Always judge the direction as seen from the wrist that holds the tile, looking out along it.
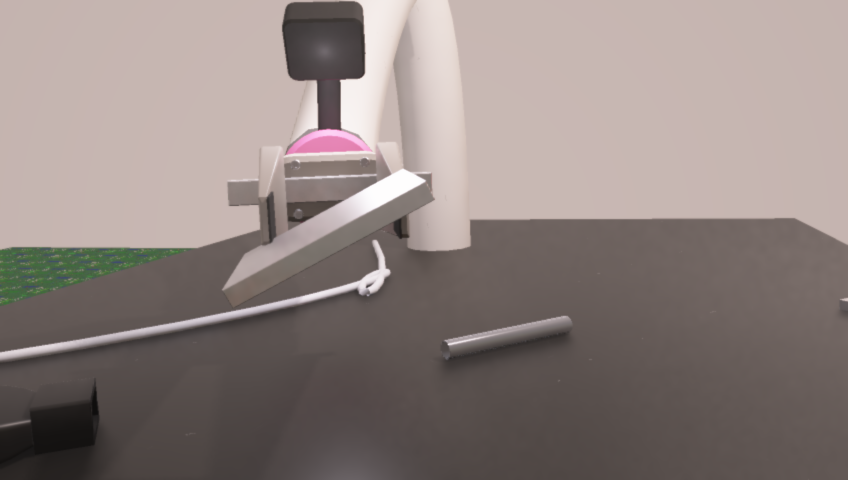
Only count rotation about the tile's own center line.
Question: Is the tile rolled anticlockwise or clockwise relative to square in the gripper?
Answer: clockwise
